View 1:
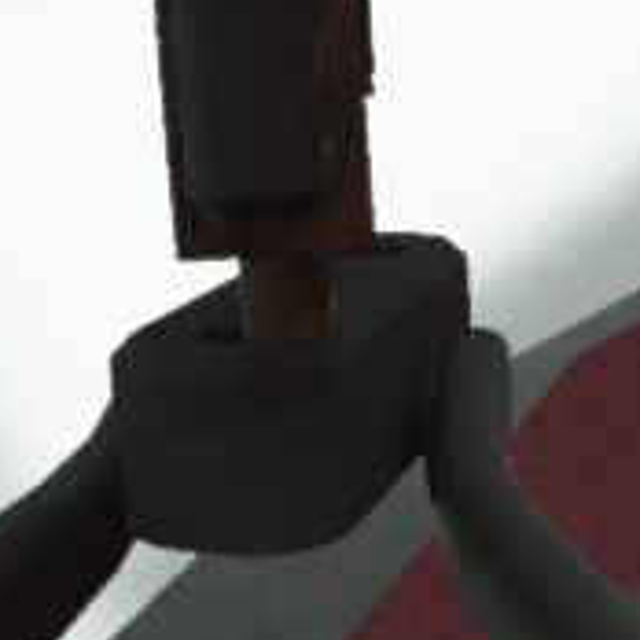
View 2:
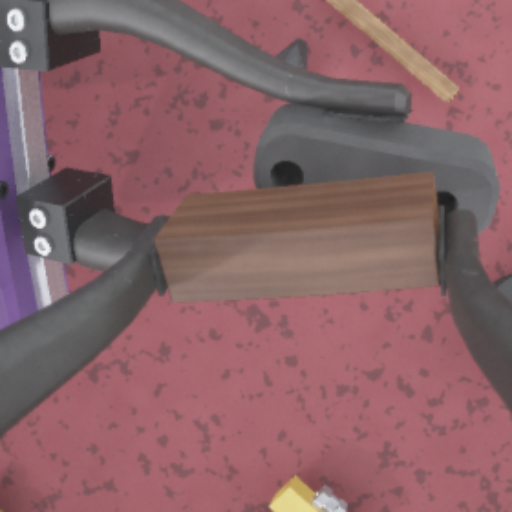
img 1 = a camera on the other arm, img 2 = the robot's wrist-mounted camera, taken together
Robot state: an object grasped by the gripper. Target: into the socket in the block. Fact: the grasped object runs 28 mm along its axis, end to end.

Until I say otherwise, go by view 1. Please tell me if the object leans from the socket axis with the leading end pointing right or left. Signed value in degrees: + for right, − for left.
1
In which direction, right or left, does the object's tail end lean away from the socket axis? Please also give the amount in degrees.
1° left
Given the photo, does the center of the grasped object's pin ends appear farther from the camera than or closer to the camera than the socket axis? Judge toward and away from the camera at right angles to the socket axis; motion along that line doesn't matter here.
Closer
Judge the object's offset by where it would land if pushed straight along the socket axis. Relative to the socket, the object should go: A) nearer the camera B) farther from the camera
B
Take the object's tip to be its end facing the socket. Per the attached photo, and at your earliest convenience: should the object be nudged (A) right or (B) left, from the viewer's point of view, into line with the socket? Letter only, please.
A
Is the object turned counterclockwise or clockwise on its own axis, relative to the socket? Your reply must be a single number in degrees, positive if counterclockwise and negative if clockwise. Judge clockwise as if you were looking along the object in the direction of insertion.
19
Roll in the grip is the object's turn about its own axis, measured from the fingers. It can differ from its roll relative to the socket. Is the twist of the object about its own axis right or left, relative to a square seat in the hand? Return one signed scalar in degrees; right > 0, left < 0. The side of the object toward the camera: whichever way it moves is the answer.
4
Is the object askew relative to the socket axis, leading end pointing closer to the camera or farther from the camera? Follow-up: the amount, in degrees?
2° farther
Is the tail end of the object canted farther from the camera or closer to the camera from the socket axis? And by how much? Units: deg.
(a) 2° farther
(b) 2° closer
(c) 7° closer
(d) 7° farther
b
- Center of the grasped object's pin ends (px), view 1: (296, 280)
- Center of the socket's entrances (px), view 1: (314, 287)
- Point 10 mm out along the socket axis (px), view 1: (306, 177)
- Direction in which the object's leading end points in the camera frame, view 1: [0.06, 0.99, 0.09]
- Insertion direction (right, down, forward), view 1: [0.05, 1.00, 0.06]
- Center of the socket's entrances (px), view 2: (364, 191)
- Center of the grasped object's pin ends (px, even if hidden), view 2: (317, 197)
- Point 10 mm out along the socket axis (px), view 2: (361, 213)
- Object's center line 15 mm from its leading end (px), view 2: (305, 231)
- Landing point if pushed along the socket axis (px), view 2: (319, 192)
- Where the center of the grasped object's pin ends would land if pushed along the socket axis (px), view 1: (299, 312)
